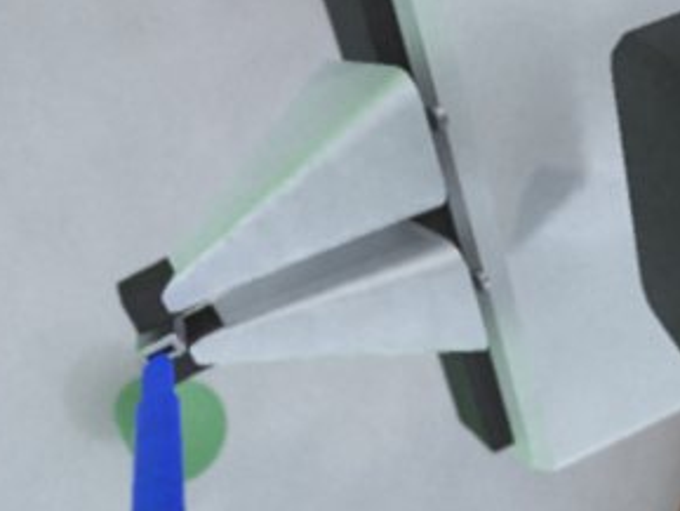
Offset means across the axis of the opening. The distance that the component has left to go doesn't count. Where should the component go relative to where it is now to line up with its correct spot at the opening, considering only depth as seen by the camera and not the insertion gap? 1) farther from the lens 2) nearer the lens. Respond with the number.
1
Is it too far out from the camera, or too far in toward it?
Too far in toward the camera, 1.1 mm.
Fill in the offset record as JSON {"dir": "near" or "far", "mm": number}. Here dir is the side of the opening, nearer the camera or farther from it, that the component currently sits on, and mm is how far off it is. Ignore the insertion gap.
{"dir": "near", "mm": 1.1}
